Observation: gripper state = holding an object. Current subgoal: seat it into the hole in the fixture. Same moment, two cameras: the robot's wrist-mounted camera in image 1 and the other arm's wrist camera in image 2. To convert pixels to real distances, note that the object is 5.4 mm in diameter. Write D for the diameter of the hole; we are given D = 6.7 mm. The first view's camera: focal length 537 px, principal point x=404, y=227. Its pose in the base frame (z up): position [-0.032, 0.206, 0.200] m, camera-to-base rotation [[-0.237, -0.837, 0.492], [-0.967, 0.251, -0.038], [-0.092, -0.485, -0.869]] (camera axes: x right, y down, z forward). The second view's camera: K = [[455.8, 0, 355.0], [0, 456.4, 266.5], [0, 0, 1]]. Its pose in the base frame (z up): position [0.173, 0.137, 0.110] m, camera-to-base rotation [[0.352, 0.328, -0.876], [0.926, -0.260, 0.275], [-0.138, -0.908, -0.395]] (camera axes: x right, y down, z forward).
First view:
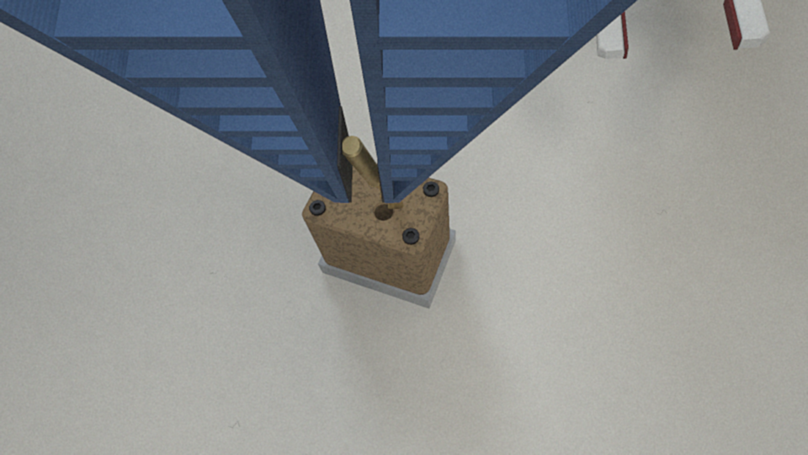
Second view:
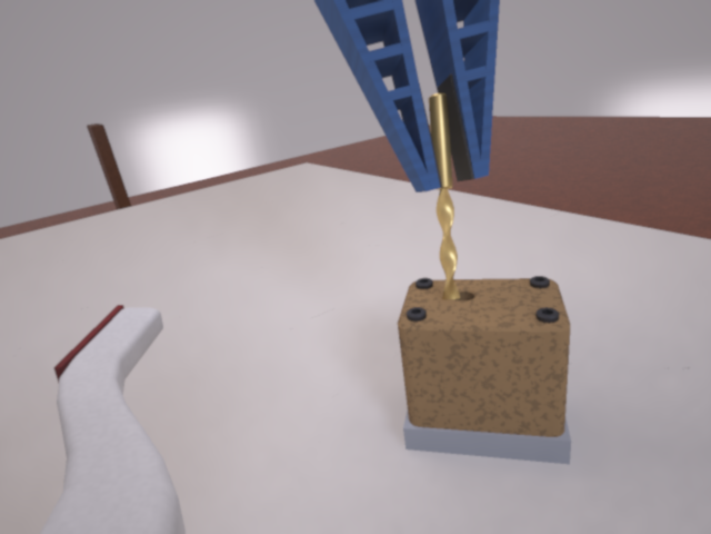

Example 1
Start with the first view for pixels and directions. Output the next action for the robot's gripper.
Swing the object's top 8° right and 16° farther from the camera, pivoting on its lower end. Shift the object 5 mm left and 1 mm closer to the camera. Then push it straight in.

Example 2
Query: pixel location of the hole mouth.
x=383, y=211

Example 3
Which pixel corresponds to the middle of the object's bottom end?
x=396, y=205

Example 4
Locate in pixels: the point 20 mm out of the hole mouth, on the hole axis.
x=375, y=178

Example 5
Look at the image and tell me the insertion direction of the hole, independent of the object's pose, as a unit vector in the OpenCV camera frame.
[0.09, 0.49, 0.87]

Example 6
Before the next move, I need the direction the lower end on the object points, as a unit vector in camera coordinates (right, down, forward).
[0.17, 0.20, 0.97]

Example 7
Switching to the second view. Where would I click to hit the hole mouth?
x=463, y=294

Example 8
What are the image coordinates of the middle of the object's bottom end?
x=451, y=298

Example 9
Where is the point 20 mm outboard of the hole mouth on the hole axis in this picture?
x=460, y=233

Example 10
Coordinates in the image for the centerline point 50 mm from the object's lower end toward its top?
x=439, y=128

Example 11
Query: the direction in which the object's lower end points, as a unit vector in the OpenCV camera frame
[0.09, 0.99, 0.10]

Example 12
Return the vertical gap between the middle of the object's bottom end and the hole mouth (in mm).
1 mm

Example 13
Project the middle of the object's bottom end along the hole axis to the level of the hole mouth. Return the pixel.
x=451, y=300

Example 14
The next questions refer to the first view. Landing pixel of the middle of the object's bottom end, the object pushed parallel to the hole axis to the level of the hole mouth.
x=396, y=206
